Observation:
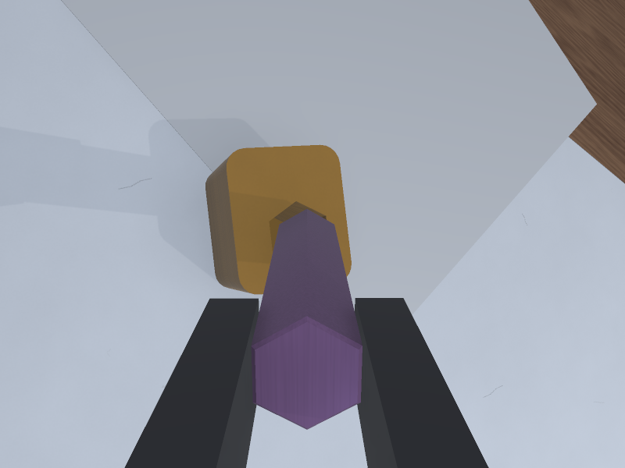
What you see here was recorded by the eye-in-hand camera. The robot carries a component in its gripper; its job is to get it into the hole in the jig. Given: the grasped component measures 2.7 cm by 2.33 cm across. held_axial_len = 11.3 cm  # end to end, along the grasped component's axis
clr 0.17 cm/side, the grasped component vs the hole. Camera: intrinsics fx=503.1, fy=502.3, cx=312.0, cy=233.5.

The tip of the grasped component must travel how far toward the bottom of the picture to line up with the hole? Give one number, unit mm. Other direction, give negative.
-1.8
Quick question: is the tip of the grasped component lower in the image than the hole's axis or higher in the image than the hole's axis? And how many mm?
1.8 mm lower
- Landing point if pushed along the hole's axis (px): (301, 239)
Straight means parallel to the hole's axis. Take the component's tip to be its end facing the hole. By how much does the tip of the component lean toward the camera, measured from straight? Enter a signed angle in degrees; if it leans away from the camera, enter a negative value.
-22°
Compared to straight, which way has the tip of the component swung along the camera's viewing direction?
Away from the camera
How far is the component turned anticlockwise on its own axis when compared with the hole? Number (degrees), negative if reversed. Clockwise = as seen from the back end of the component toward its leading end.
-4
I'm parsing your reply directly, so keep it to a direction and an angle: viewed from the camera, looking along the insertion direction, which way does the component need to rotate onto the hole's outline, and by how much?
counterclockwise 4°
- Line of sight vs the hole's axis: 20°
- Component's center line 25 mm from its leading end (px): (306, 256)
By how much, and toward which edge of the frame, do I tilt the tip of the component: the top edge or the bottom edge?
15° toward the bottom edge
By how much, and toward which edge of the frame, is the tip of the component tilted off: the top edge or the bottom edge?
15° toward the top edge
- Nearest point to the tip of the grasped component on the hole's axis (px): (305, 235)
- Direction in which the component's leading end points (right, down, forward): [-0.01, -0.25, 0.97]
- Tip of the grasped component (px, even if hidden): (306, 239)
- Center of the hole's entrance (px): (300, 235)
